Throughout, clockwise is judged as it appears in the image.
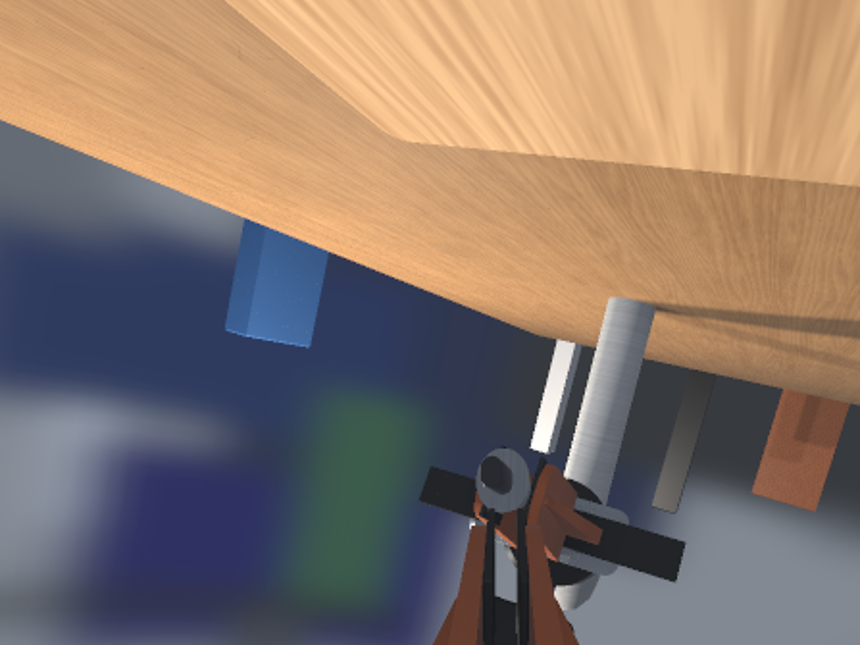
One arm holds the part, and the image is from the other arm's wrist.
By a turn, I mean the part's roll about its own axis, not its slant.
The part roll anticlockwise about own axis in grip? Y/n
Yes
